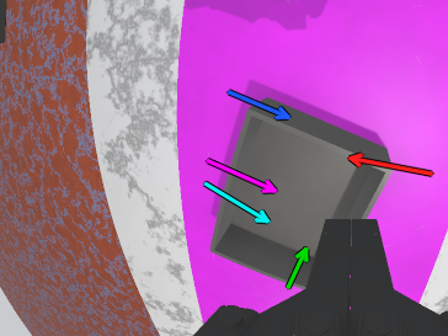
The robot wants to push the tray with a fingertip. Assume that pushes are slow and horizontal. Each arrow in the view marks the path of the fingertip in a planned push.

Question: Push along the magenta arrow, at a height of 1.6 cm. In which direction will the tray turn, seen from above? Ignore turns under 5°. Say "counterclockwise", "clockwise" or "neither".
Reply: neither
